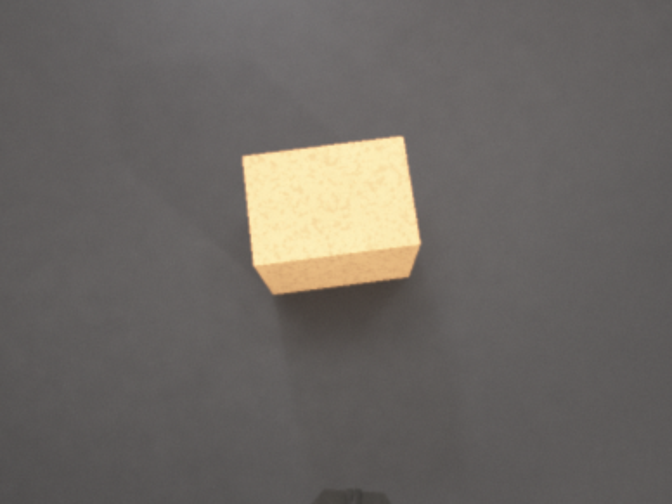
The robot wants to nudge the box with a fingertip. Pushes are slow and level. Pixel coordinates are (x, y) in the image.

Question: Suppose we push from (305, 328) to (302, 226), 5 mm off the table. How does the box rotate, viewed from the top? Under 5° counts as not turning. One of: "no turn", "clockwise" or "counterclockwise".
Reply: clockwise
